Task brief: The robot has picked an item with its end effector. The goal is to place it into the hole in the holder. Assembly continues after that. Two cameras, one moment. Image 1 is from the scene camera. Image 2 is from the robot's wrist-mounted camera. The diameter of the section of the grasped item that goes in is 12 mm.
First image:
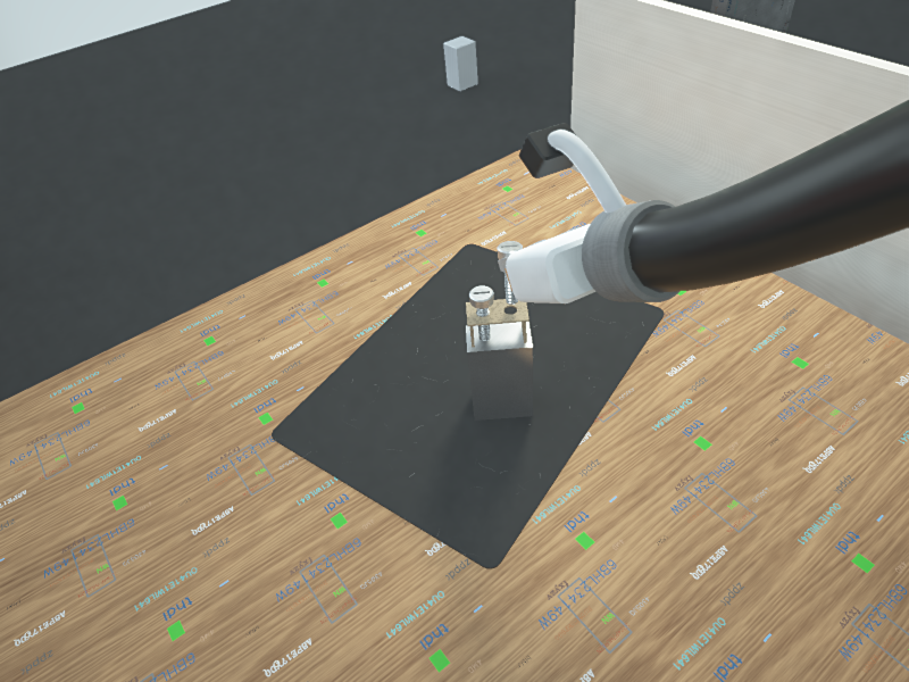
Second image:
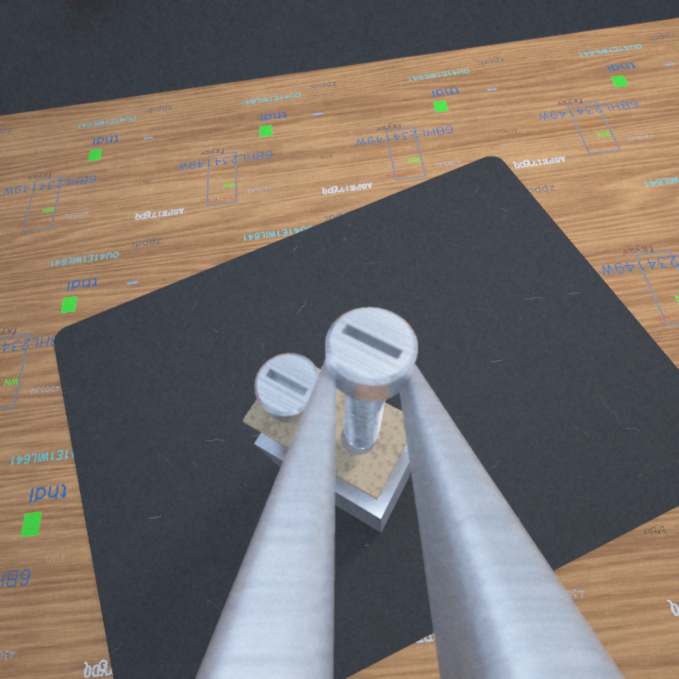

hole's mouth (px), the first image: (510, 309)
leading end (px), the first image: (512, 301)
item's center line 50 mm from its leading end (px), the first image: (510, 255)
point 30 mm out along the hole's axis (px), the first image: (509, 286)
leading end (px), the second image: (361, 433)
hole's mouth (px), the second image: (358, 437)
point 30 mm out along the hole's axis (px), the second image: (354, 414)
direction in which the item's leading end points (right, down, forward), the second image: [-0.01, 0.55, 0.84]
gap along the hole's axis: 11 mm
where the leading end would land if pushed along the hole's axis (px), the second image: (362, 440)
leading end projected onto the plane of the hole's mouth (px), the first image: (512, 310)
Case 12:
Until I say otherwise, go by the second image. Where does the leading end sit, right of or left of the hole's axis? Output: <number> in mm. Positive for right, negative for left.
1
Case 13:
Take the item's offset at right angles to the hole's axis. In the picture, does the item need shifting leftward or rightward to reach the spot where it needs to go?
It needs shifting leftward.
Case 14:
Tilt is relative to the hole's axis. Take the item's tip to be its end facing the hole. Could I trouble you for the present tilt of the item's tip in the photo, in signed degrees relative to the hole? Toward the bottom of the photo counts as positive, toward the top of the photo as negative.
+8°
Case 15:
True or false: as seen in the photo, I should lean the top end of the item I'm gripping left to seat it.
True
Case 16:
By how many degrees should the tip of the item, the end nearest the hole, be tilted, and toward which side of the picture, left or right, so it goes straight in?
5° to the right
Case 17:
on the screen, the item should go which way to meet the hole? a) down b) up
b
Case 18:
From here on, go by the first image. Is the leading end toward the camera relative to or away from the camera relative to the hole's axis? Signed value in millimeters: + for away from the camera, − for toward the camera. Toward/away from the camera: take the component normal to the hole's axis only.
0
